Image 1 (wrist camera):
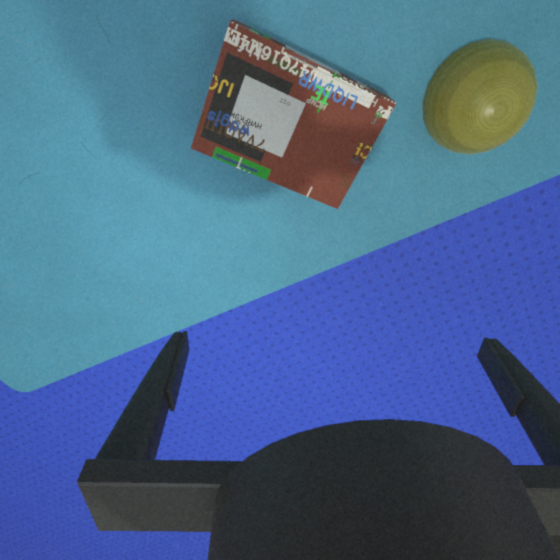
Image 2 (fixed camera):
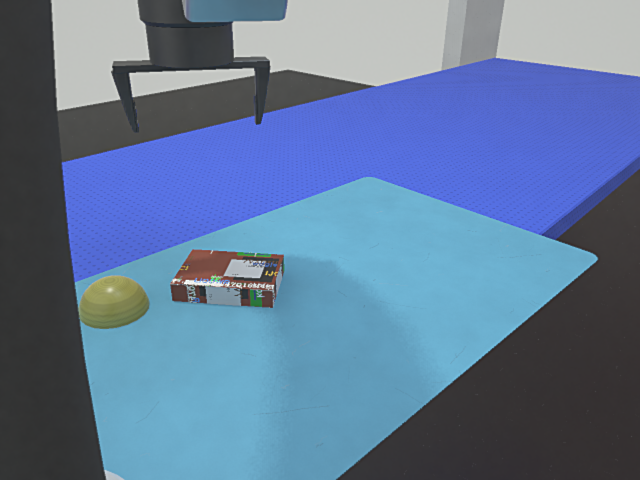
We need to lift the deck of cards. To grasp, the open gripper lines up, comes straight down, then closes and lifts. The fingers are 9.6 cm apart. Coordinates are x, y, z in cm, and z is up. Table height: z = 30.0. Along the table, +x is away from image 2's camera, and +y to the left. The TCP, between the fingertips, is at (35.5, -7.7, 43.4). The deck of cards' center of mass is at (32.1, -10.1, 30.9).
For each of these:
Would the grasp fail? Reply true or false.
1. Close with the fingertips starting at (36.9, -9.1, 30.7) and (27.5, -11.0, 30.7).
false
